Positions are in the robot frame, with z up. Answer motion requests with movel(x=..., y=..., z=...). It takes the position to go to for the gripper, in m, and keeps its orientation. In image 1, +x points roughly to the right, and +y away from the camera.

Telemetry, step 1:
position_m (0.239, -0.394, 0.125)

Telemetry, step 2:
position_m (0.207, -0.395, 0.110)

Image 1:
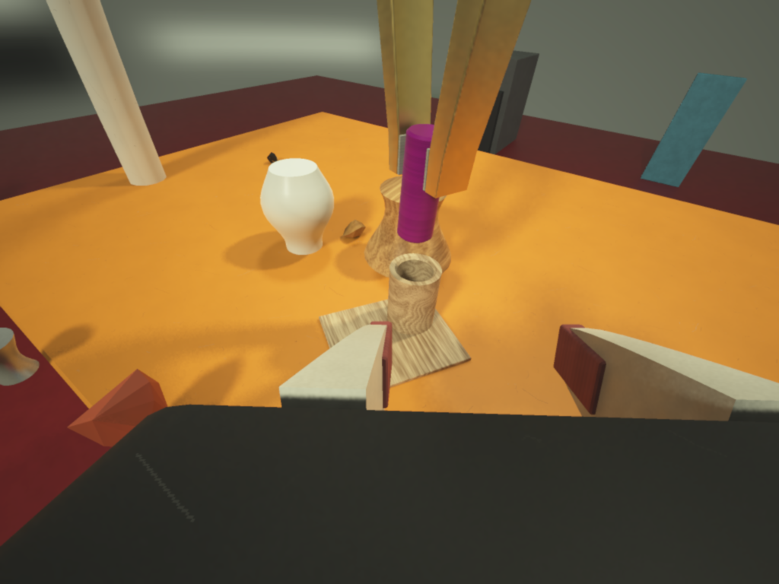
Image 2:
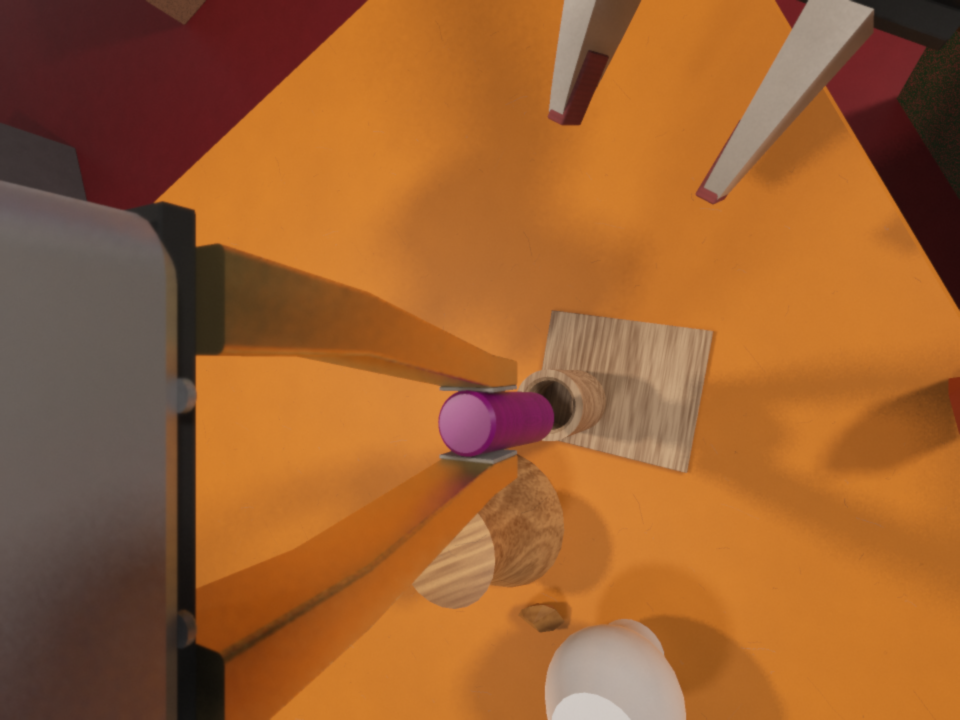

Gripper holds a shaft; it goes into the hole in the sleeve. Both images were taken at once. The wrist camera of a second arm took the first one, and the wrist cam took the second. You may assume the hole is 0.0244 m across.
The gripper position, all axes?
(0.207, -0.395, 0.110)

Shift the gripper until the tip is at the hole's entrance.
movel(x=0.210, y=-0.398, z=0.085)

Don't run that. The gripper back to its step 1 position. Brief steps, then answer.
Now at (0.207, -0.395, 0.110)
Move by (0.032, 0.001, 0.015)
x: 0.207 + 0.032 = 0.239
y: -0.395 + 0.001 = -0.394
z: 0.110 + 0.015 = 0.125
Answer: movel(x=0.239, y=-0.394, z=0.125)

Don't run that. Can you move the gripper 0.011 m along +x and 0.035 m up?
movel(x=0.218, y=-0.395, z=0.145)
